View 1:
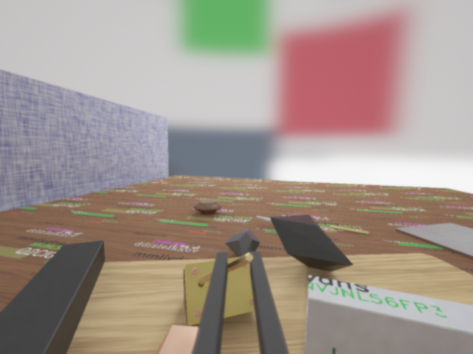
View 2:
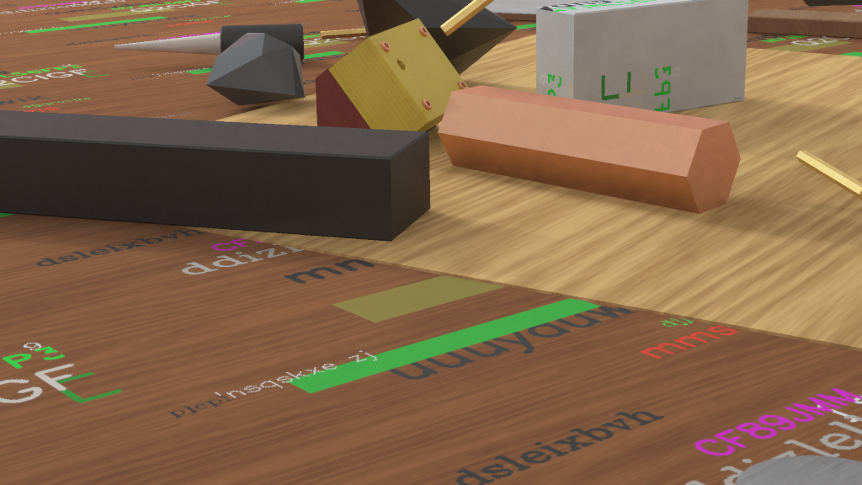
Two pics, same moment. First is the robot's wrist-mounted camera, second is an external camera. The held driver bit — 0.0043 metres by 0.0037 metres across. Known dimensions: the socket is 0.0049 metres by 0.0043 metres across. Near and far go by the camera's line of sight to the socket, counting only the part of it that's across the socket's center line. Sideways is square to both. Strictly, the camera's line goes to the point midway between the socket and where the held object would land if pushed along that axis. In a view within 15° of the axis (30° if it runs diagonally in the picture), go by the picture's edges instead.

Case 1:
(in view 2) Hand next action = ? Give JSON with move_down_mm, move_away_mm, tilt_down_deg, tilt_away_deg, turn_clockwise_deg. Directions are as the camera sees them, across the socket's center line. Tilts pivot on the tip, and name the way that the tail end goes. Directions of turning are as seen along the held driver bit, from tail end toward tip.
{"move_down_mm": 0.2, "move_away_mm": 2.8, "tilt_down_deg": -1, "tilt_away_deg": -16, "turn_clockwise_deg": -9}
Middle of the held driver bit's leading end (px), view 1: [201, 280]
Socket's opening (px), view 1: [201, 283]
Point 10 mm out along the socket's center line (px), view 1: [203, 281]
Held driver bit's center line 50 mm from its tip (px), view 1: [247, 258]
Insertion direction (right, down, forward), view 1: [-0.26, 0.51, 0.82]
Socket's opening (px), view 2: [401, 65]
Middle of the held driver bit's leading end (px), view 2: [443, 31]
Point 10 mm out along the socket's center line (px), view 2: [422, 48]
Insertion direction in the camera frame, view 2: [-0.73, 0.52, 0.44]
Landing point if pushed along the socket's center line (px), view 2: [398, 66]
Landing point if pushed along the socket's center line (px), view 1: [197, 284]
